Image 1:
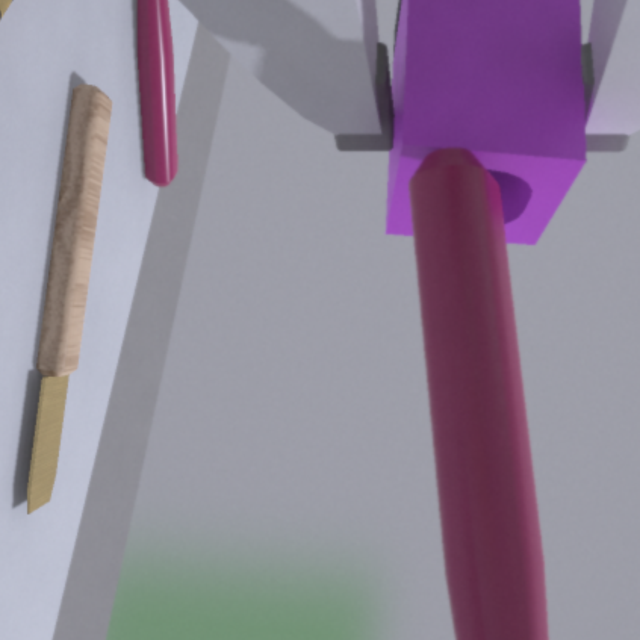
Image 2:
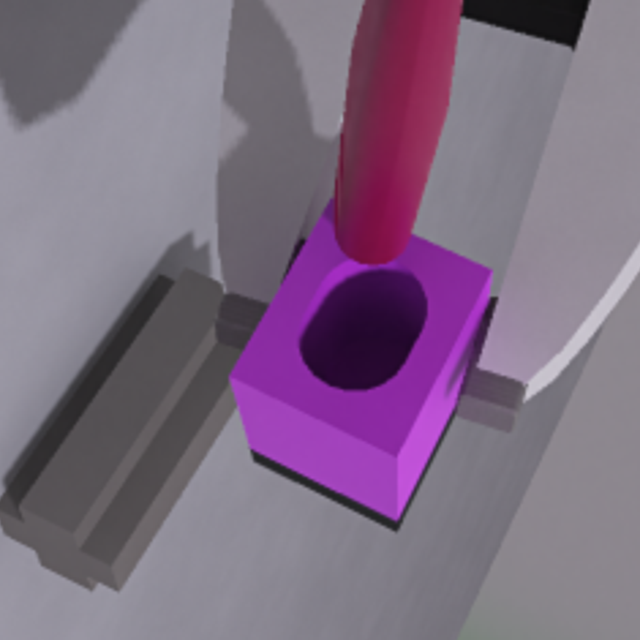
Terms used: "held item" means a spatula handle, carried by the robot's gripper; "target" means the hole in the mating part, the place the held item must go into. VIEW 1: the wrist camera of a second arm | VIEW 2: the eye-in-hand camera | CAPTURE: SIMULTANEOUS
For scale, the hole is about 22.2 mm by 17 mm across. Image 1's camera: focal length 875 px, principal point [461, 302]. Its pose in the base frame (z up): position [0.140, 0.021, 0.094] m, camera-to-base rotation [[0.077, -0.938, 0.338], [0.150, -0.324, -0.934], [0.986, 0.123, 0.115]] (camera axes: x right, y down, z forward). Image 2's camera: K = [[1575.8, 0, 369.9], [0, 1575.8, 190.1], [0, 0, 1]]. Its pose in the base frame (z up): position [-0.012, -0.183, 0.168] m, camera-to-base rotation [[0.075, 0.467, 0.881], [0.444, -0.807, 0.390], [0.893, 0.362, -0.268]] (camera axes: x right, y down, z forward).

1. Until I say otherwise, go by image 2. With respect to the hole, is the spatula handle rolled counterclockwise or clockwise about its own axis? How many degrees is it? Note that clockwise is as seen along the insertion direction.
counterclockwise, 27°
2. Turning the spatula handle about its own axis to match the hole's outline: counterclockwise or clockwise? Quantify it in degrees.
clockwise, 27°
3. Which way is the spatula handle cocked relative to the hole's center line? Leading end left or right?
left
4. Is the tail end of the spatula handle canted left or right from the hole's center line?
right
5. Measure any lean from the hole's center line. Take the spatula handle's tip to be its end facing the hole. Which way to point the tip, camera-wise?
Toward the camera.
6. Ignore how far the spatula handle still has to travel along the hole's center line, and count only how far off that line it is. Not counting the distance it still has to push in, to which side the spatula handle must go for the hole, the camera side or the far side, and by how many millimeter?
To the camera side, 16 mm.
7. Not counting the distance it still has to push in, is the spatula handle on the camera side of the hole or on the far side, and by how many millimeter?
On the far side, 16 mm.
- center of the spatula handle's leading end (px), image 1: [452, 160]
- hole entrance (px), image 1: [476, 200]
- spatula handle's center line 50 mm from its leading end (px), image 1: [489, 508]
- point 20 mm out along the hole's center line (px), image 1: [475, 316]
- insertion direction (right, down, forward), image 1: [0.01, -0.94, 0.33]
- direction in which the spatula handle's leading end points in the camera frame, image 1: [-0.10, -0.97, 0.22]
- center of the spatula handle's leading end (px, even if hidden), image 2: [370, 219]
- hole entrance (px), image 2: [362, 322]
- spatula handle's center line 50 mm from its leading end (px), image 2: [395, 99]
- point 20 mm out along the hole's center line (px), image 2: [360, 269]
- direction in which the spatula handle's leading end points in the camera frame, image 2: [-0.06, 0.31, 0.95]
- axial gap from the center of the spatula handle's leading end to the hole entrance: 0.1 cm
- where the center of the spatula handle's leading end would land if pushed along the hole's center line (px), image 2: [370, 223]
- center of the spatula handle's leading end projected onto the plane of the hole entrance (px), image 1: [452, 153]
